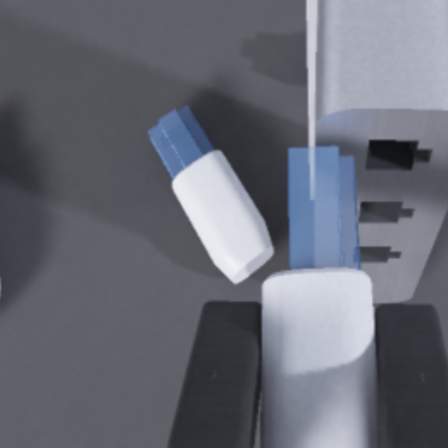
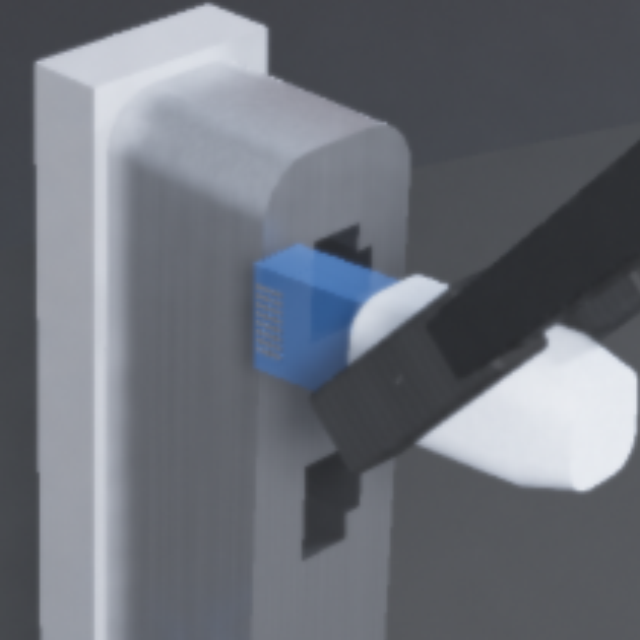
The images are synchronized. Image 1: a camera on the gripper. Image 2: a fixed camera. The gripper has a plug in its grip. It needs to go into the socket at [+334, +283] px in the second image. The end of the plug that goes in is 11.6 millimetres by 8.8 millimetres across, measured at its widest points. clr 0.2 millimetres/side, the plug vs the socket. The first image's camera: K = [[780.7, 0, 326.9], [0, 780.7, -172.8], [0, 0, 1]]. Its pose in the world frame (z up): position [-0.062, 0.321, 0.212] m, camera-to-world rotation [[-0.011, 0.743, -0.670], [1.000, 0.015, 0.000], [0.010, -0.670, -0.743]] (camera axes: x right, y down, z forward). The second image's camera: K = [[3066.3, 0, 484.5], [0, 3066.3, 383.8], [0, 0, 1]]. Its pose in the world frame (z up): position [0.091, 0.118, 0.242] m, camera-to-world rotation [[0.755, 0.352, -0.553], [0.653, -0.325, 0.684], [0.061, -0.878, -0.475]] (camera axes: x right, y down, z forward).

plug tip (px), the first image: [313, 163]
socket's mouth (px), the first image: [391, 155]
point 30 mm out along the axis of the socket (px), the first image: [402, 418]
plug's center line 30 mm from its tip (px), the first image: [320, 434]
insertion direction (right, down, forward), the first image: [0.01, -0.74, 0.67]
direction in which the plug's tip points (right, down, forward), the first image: [-0.04, -0.71, 0.70]
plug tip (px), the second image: [274, 305]
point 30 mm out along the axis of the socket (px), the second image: [554, 384]
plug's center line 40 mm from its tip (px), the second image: [592, 424]
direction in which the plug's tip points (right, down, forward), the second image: [-0.79, -0.30, 0.54]
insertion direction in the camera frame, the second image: [-0.76, -0.35, 0.55]
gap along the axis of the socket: 1.9 mm
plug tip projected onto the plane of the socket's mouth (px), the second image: [261, 299]
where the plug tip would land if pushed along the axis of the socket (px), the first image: [313, 149]
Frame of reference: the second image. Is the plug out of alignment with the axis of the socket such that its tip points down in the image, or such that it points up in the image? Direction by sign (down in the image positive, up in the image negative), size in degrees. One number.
4
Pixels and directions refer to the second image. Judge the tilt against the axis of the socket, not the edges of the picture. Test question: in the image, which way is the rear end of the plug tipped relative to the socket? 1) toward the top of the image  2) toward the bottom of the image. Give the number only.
1
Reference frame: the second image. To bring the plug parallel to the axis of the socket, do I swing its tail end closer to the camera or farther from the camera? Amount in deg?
closer, 1°
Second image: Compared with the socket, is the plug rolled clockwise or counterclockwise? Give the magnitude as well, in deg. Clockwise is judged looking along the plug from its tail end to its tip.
0°
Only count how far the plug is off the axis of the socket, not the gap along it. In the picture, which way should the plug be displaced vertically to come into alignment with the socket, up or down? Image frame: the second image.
Up
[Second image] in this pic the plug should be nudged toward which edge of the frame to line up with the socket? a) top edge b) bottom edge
a
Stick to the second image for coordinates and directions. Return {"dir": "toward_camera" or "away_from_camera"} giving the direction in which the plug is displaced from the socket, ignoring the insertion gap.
{"dir": "toward_camera"}
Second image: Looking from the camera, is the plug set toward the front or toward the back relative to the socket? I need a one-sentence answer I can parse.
It is set toward the front.
